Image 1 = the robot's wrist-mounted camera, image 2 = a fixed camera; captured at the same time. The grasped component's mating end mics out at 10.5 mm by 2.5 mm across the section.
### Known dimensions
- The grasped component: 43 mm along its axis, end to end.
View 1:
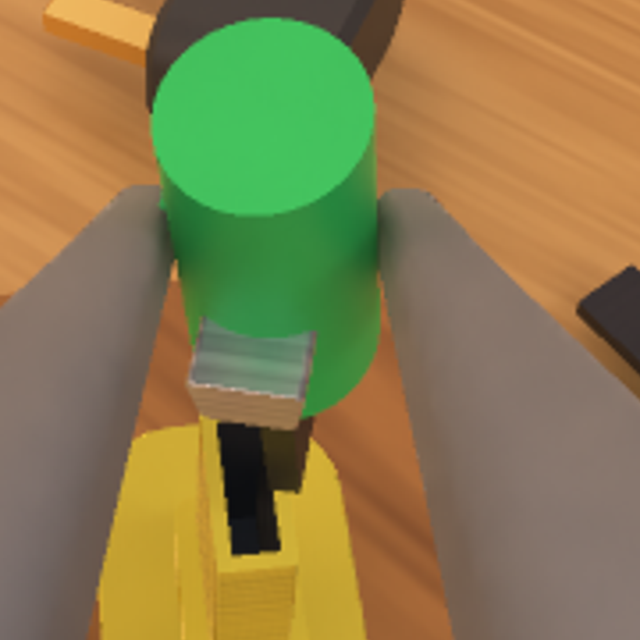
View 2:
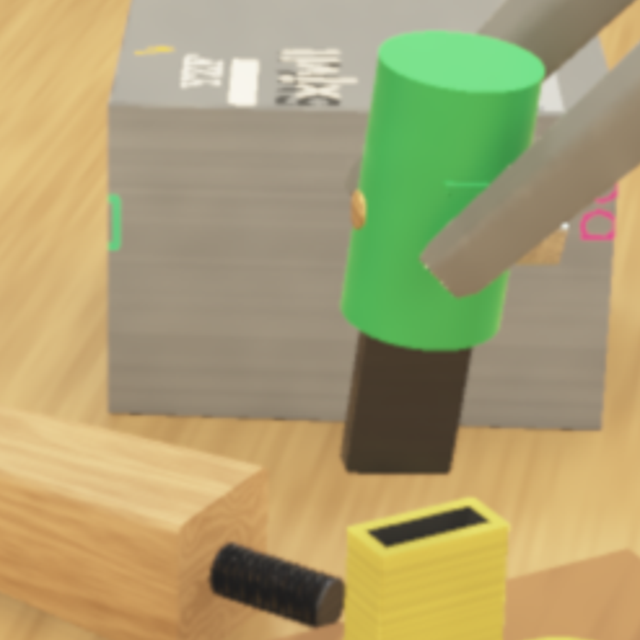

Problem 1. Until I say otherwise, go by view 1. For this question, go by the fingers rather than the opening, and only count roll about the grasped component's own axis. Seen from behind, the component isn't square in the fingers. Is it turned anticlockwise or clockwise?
clockwise
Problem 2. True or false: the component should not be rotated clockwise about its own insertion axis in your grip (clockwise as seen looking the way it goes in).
True
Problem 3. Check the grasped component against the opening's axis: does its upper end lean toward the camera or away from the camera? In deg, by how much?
toward, 4 degrees
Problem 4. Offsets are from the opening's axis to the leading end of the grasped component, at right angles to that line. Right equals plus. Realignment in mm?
-4 mm
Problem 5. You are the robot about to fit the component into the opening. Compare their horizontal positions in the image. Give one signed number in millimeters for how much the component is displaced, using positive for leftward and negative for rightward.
-4 mm
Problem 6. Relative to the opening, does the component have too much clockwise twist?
Yes.
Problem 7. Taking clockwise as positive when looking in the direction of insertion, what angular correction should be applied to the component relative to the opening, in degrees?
-18°
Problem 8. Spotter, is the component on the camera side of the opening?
No
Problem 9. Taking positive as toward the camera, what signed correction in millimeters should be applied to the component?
+2 mm
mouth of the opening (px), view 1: (247, 485)
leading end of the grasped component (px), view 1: (296, 433)
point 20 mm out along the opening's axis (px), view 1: (257, 348)
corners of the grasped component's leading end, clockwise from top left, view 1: (293, 375), (321, 379), (300, 493), (270, 489)
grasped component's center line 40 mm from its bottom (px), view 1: (265, 141)
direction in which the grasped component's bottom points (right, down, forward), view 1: [0.05, 0.64, 0.77]
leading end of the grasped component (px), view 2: (394, 468)
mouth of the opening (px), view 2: (428, 526)
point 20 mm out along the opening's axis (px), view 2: (436, 336)
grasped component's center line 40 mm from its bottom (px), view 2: (456, 91)
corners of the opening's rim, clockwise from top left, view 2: (364, 530), (469, 505), (492, 522), (386, 548)
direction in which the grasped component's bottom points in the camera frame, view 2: [-0.08, 0.91, 0.42]
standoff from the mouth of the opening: 5 mm
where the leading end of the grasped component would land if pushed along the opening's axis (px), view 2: (392, 512)
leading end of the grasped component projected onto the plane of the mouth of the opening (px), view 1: (293, 464)
